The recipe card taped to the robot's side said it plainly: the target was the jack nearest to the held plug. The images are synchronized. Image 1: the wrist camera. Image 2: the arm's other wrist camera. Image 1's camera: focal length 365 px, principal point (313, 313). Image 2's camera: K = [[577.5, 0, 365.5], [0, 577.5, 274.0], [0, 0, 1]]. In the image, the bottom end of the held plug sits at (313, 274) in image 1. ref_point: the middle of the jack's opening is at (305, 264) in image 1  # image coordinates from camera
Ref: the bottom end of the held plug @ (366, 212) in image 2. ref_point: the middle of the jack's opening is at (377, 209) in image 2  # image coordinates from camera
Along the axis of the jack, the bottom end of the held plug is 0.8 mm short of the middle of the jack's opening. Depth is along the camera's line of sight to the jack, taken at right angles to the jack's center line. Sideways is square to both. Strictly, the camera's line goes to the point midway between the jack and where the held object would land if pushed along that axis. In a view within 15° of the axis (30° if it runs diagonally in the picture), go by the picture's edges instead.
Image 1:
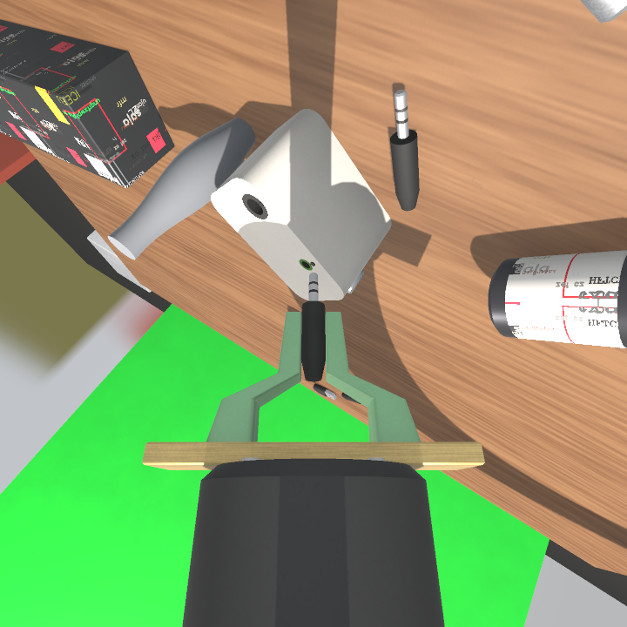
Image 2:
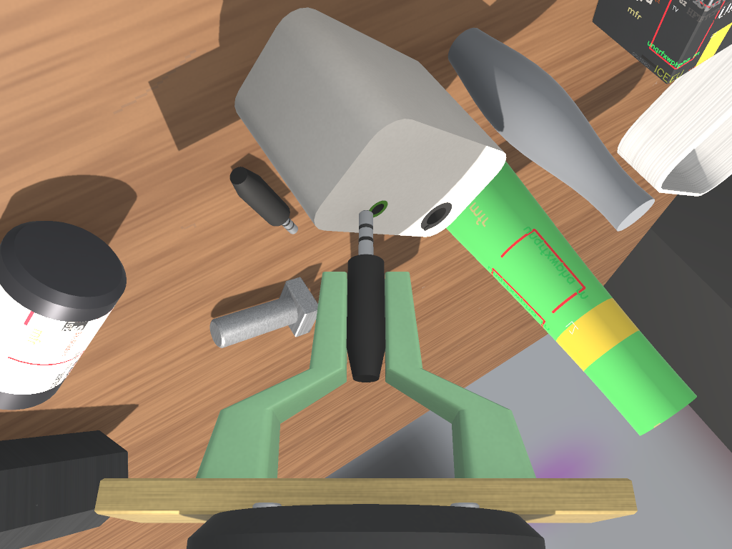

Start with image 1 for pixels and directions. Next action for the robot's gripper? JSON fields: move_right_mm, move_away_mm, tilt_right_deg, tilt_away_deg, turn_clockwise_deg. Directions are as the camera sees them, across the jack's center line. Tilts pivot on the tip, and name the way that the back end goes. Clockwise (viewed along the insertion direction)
{"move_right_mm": -4.6, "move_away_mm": -1.0, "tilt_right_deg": -30, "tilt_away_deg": 13, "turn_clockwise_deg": 0}
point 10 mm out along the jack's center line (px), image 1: (291, 283)
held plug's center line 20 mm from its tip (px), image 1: (313, 320)
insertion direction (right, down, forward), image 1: [0.53, -0.76, 0.37]
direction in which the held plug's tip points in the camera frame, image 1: [0.00, -0.89, 0.45]
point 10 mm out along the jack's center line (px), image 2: (399, 237)
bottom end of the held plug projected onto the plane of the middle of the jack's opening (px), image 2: (364, 210)
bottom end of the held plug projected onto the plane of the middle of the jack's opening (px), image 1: (314, 273)
